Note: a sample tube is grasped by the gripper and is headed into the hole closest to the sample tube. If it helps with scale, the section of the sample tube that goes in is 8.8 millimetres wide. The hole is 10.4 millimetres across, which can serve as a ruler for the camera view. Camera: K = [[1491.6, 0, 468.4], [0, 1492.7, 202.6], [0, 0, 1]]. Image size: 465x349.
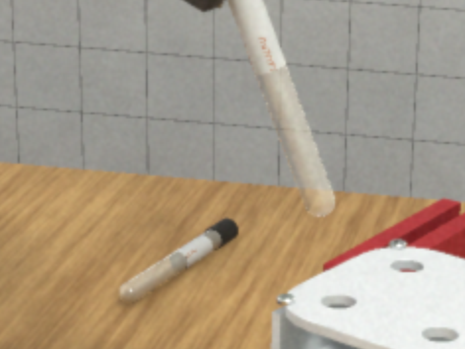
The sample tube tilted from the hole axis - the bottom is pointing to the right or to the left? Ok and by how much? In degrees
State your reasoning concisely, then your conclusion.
Bottom at (324, 214)
50 mm back along its center line: (261, 45)
If it were straight, that would be at (329, 39)
The difference has a component of 68.0 px to the left
At about 3.76 px/mm, that's 68.0 / 3.76 = 18.1 mm
Its rear end leans asin(18.1 / 50) = 21° that way, so its bottom points to the right
=> right, 21 deg
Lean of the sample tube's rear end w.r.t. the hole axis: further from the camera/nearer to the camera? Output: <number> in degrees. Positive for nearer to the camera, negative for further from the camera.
-5
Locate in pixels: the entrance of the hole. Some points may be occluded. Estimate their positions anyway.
(338, 300)
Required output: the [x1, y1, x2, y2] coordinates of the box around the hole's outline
[320, 293, 356, 308]
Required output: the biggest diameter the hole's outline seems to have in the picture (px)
36 px
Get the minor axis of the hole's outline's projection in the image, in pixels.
15 px
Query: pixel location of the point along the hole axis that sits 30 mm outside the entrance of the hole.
(341, 202)
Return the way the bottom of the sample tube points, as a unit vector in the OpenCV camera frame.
[0.31, 0.91, 0.27]
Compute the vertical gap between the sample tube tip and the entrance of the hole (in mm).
27.3 mm
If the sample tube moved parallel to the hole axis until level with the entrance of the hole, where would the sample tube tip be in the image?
(321, 304)
